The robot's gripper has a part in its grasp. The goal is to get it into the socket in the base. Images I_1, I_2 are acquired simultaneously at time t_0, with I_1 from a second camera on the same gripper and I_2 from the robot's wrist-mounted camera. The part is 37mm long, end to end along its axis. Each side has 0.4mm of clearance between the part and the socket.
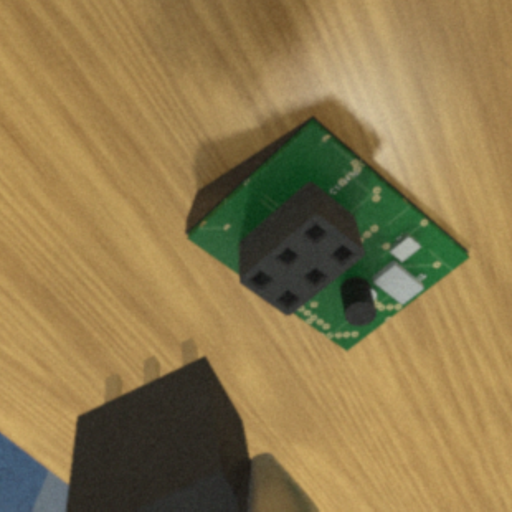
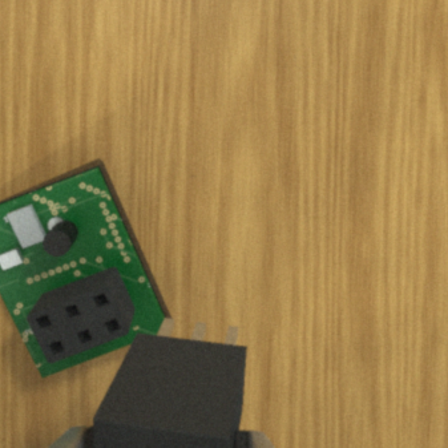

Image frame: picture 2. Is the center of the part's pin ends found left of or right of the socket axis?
right
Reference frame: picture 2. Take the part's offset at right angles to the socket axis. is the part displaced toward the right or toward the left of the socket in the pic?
toward the right
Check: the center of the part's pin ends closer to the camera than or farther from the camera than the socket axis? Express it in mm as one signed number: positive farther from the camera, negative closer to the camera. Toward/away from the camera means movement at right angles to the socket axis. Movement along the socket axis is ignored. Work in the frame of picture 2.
-10.3
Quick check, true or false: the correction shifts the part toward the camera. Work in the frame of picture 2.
False
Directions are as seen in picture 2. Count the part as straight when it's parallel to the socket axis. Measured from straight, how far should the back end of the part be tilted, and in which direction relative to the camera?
7°, toward the camera
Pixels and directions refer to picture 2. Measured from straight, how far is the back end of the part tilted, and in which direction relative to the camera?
7°, away from the camera
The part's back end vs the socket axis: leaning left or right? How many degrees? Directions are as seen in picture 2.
left, 9°
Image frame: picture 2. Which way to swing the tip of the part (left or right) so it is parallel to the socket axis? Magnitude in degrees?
left, 9°
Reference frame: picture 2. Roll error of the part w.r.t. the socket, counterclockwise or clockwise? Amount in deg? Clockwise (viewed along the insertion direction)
clockwise, 24°
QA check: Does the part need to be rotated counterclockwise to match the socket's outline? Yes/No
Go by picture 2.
Yes
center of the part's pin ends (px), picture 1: (160, 376)
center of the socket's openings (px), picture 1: (301, 267)
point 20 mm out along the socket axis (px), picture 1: (312, 339)
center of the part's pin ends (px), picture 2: (200, 340)
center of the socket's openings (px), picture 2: (78, 325)
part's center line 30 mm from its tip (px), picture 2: (169, 436)
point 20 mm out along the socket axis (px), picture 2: (56, 370)
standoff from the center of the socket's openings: 12.8 mm
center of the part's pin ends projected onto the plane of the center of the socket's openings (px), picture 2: (201, 314)
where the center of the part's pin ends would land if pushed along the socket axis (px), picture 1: (166, 329)
